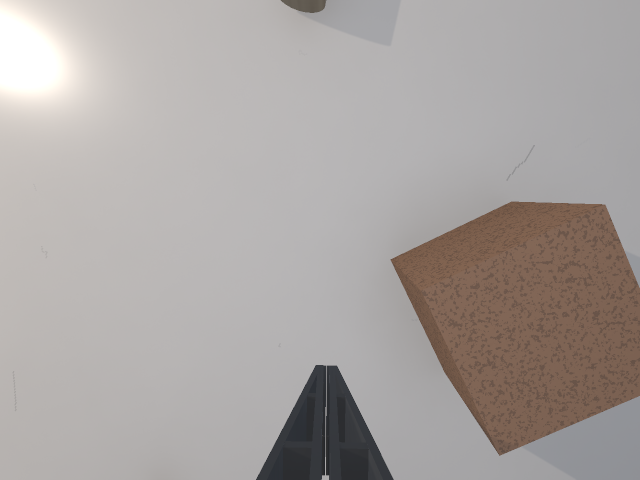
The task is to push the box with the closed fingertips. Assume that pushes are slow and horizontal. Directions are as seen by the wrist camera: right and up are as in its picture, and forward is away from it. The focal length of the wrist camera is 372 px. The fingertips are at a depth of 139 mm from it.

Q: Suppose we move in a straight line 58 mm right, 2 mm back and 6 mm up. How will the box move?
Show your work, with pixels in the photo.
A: The push goes from (326, 379) to (484, 364).
In the photo, it goes mostly right.
The center of mass is at (506, 308). Projected to the push's height, it's at (529, 322).
The push's line passes below the center of mass.
Pushing right, below the center of mass, turns it counterclockwise.
Answer: It slides, and turns counterclockwise by about 10° (seen from above).

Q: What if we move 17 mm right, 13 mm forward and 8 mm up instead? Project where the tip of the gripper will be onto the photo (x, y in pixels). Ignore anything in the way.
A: (366, 347)

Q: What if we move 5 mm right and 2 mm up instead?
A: (338, 375)

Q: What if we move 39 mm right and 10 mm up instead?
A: (431, 353)

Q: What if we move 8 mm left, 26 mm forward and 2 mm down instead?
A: (307, 361)
